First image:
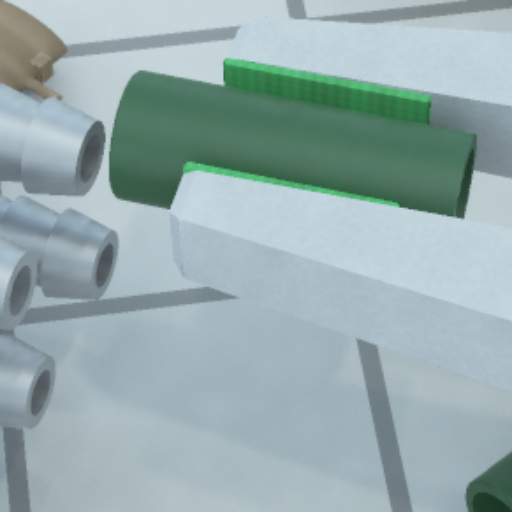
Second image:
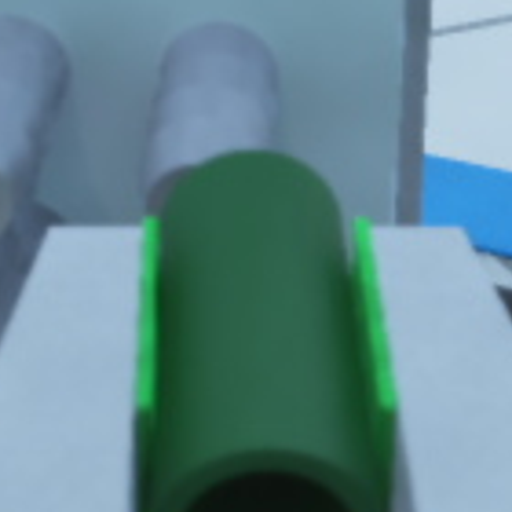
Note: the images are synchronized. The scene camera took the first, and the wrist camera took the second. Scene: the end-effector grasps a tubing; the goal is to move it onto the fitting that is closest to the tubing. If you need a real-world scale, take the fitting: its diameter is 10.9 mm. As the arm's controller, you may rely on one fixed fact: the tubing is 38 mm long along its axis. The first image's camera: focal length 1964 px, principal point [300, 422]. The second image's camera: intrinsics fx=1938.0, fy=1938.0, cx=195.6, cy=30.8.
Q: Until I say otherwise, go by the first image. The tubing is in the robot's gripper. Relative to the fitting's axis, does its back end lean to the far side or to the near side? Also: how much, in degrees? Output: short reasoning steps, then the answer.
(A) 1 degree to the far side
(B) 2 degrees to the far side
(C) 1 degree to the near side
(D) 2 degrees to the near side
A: If it were straight, the tubing would be seen about 73° from end-on
It's seen about 75° from end-on
Its back end leans 75 - 73 = 2° to the far side, so its leading end points to the near side
Final answer: B

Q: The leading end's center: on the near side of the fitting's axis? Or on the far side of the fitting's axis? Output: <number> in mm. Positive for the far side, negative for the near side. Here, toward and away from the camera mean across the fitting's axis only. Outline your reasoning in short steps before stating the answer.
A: The first image: leading end at [128, 134], fitting at [90, 158]
The second image: leading end at [250, 228], fitting at [197, 211]
Let g be the gap along the axis, d the offset away from the first image's camera, and s the offset downward in the first image
s ≈ -3.6 mm
In the first image it looks 3.4 mm out along the axis: 0.95 g + 0.31 d = 3.4
In the second image it looks 4.3 mm across the axis (right is positive): 0.72 d - 0.7 s = 4.3
Solving: g = 2.8 mm, d = 2.5 mm
Final answer: 2.5
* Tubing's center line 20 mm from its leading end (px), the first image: [303, 168]
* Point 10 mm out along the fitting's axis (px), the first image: [175, 181]
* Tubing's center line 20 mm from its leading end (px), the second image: [258, 376]
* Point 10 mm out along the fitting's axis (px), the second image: [187, 278]
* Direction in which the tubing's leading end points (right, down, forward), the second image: [0.00, -0.42, 0.91]
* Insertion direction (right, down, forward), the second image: [0.08, -0.42, 0.90]
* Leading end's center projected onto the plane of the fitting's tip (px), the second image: [252, 210]
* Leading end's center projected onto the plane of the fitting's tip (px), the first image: [105, 128]
